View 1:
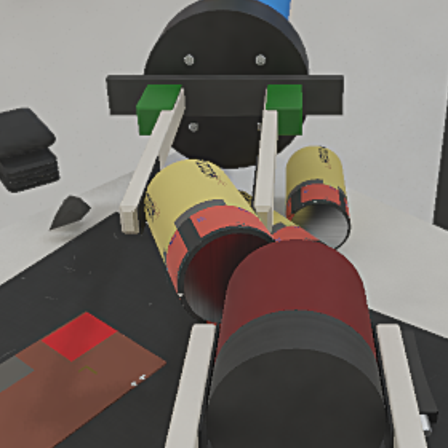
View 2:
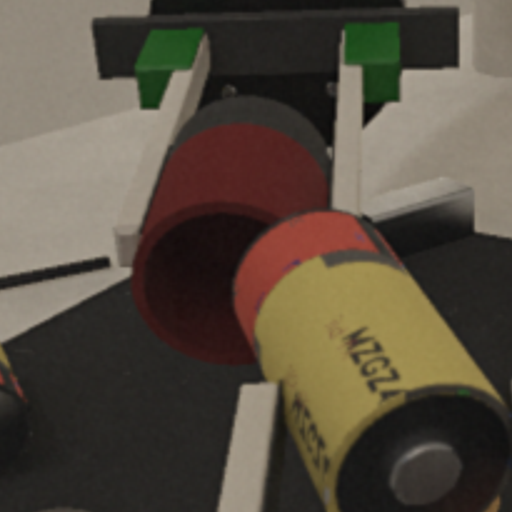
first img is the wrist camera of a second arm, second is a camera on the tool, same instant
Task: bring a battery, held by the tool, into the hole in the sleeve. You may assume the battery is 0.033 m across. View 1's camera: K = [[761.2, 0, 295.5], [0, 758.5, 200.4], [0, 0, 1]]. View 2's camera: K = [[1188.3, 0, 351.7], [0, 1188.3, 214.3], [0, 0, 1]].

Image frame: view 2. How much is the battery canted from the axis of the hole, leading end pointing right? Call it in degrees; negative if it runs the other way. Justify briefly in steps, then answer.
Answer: Leading end at (311, 280)
50 mm back along its center line: (399, 429)
If it were straight, that would be at (298, 442)
The difference has a component of 99.1 px right
At about 6.05 px/mm, that's 99.1 / 6.05 = 16.4 mm
Its tail end leans asin(16.4 / 50) = 19° that way, so its leading end points left
=> -19
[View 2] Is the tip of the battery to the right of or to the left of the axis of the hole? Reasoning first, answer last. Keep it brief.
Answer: Leading end at (311, 280), hole at (227, 286)
Gap along the axis ≈ 5.4 mm
Pushed straight in, it lands at (313, 266)
Its miss has a component of 82.0 px right
Scale that way ≈ 4.87 px/mm
Offset = 82.0 / 4.87 = 16.8 mm
=> Right
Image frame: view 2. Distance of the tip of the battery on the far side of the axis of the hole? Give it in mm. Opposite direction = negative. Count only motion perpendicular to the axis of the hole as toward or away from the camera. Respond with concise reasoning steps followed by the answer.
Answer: View 2: leading end at (311, 280), hole at (227, 286)
View 1: leading end at (234, 279), hole at (296, 301)
Let g be the gap along the axis, d the offset away from view 2's camera, and s the offset to the right in view 2
s ≈ 16.9 mm
In view 2 it looks -4.3 mm out along the axis: 0.54 g + 0.84 d - 0.05 s = -4.3
In view 1 it looks 6.4 mm out along the axis: 0.51 g - 0.84 d - 0.16 s = 6.4
Solving: g = 5.4 mm, d = -7.6 mm
=> -7.6
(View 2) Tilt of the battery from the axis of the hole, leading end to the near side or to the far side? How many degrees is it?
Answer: Far side, 4 deg
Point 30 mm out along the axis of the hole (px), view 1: (296, 254)
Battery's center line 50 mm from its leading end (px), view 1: (196, 213)
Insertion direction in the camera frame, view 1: [0.00, 0.39, -0.92]
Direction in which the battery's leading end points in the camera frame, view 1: [0.33, 0.37, -0.87]
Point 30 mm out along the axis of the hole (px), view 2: (210, 373)
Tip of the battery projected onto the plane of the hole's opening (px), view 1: (232, 288)
